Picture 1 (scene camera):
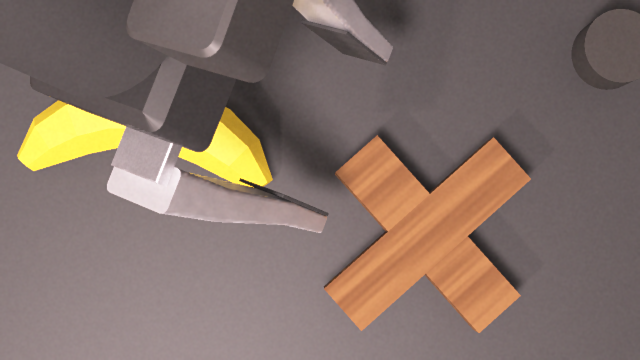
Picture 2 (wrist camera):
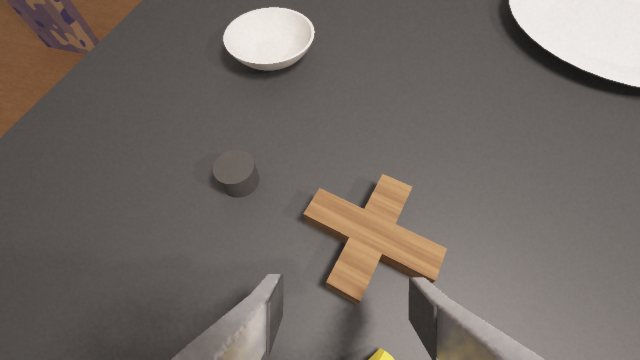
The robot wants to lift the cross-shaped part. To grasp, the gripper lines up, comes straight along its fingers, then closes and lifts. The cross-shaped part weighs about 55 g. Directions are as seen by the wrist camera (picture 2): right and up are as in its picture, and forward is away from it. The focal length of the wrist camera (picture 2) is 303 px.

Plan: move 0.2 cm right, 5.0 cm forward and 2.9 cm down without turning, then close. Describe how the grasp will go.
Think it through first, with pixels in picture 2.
Open fingertips: (294, 309) and (390, 311)
Their height above the table: 1.1 cm
Way in: clear.
The fingers overlap it by 0.4 cm from their tips.
They only catch its edge, so the first finger pushes it aside.
Answer: A finger catches its edge, and pushes it aside.

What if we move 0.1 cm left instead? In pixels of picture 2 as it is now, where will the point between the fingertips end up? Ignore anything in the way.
(343, 297)

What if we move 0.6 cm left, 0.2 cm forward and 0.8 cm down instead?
(334, 310)
